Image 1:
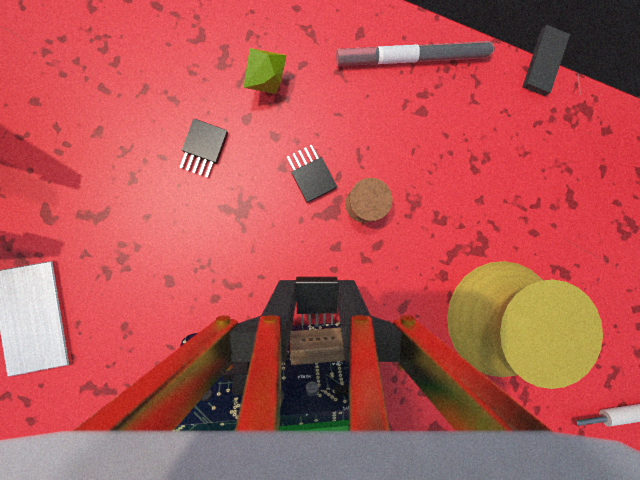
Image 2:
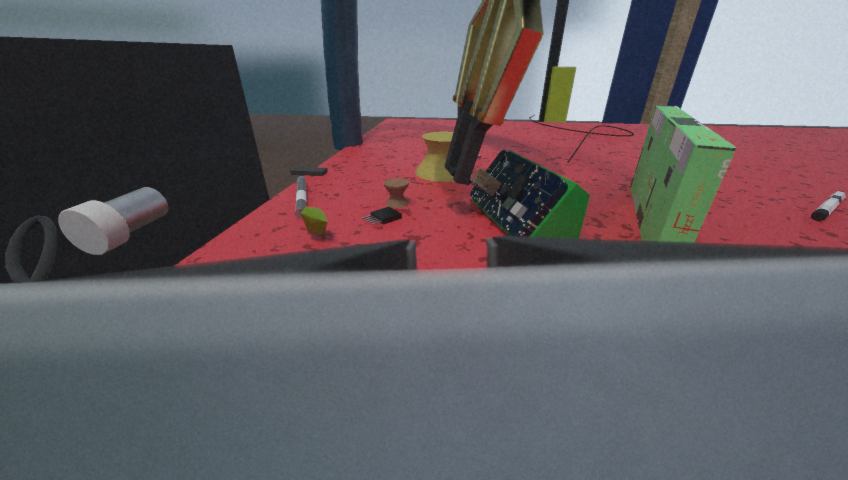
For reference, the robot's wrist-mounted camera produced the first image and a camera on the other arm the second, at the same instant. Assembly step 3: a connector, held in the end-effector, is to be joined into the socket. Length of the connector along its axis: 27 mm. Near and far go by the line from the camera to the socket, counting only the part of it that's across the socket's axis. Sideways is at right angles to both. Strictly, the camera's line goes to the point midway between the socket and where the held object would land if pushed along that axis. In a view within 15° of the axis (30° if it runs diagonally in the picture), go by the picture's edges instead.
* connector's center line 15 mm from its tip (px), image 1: (316, 300)

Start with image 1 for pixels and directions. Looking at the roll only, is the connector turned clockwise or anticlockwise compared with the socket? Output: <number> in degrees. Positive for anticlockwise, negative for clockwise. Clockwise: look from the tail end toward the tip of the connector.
-6

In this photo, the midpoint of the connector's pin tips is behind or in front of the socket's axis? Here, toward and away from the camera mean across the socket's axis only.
behind

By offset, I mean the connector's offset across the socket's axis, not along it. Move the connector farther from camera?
No
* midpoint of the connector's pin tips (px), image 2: (474, 183)
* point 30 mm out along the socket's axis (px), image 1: (317, 290)

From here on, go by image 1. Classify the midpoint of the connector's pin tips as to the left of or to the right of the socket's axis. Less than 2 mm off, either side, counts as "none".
none

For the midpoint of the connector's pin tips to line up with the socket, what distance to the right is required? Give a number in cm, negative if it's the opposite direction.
0.0
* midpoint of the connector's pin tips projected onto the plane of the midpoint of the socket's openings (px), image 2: (476, 185)

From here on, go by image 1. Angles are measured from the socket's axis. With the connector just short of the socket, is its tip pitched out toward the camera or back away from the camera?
Out toward the camera
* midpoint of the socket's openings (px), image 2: (481, 178)
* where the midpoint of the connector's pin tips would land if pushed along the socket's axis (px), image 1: (317, 328)
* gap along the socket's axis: 0.3 cm
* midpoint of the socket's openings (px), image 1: (318, 338)
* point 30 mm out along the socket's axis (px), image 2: (454, 159)
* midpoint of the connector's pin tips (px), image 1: (317, 324)
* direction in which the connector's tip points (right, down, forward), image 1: [0.01, 0.85, 0.52]
